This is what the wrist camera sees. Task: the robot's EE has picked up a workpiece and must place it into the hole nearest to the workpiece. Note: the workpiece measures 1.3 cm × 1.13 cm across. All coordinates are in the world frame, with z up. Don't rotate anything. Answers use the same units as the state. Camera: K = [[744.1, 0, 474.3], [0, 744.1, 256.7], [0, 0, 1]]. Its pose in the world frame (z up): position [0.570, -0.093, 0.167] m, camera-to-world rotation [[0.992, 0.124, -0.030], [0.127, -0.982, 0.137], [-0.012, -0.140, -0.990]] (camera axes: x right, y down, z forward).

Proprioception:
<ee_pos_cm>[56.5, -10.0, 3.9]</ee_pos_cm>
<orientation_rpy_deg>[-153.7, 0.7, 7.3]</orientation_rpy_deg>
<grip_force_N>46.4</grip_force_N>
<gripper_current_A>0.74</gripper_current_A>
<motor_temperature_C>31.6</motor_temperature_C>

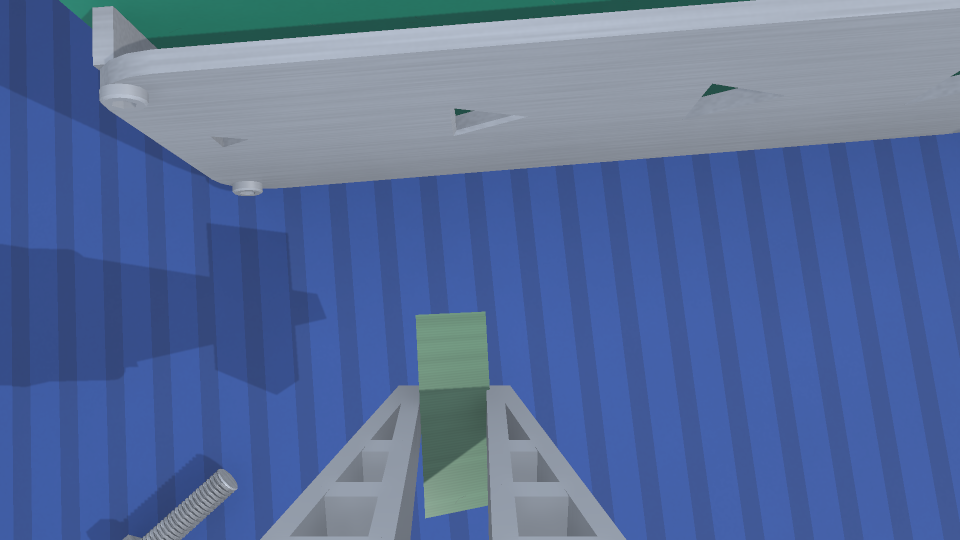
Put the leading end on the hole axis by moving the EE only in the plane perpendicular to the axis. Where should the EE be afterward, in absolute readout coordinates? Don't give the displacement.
[57.4, -9.8, 3.4]

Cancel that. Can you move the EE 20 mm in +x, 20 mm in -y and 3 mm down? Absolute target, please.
[58.5, -12.0, 3.6]
